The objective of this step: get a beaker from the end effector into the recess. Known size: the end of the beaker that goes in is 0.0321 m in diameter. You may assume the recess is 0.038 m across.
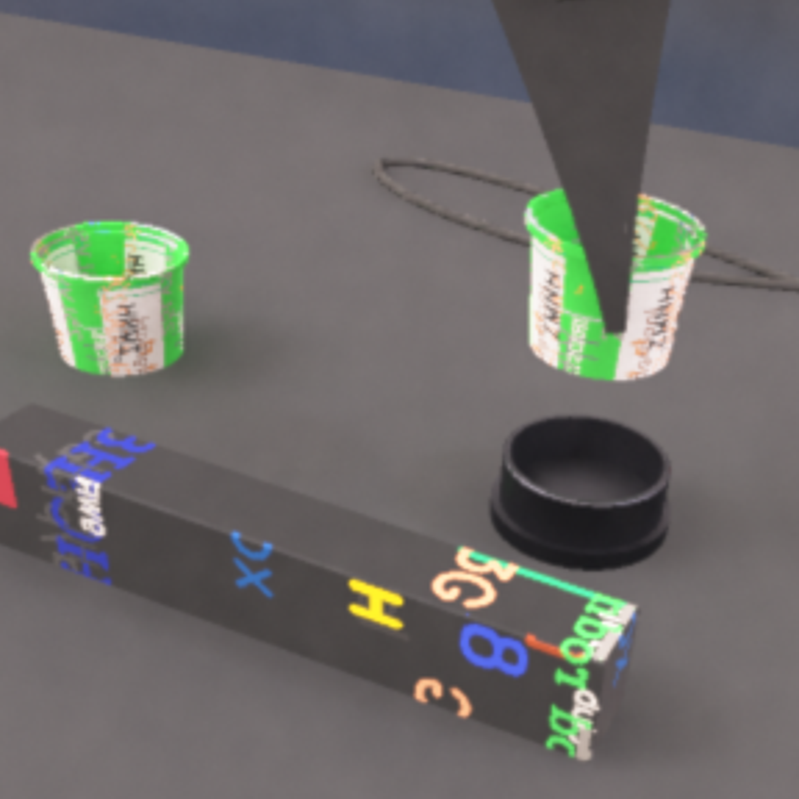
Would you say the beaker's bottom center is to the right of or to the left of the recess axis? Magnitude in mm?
left, 1 mm
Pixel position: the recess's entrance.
[587, 456]
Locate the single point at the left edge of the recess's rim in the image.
[510, 445]
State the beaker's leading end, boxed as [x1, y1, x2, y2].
[529, 314, 667, 379]
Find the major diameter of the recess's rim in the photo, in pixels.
155 px
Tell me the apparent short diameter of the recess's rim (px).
81 px
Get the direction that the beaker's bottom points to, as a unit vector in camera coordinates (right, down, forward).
[-0.14, 0.81, 0.57]
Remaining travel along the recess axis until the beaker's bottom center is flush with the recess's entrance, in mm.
30 mm
